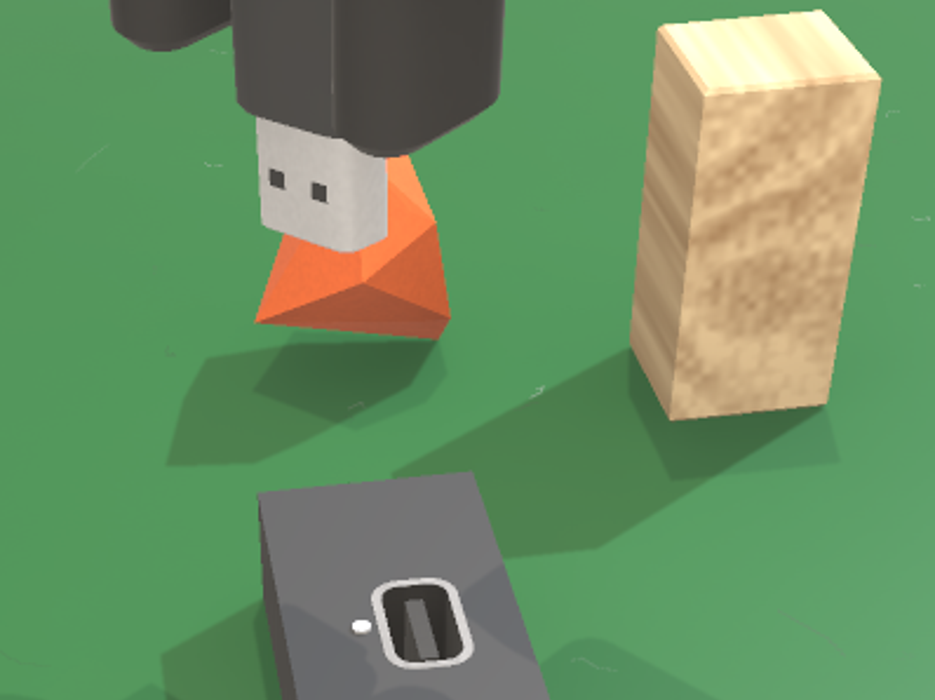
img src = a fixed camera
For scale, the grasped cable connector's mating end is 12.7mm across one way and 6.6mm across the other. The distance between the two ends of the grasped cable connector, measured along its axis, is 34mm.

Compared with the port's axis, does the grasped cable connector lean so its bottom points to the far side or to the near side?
Near side

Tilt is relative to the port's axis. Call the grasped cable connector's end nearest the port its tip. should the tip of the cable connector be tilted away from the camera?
yes

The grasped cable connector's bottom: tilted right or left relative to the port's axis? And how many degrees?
1° right

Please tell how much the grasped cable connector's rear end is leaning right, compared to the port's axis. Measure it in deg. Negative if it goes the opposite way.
-1

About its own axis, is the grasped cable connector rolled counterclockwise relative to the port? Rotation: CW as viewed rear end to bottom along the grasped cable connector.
Yes

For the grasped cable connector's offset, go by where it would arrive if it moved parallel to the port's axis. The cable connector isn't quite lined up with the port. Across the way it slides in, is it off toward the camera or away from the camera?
away

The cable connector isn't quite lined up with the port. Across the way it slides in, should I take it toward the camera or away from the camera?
toward
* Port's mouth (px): [421, 622]
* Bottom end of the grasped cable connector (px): [324, 230]
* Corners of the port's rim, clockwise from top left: [378, 588], [444, 582], [467, 657], [397, 665]
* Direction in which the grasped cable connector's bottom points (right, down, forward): [0.05, 0.78, 0.62]
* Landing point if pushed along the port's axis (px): [332, 563]
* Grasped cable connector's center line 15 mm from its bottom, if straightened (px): [320, 76]
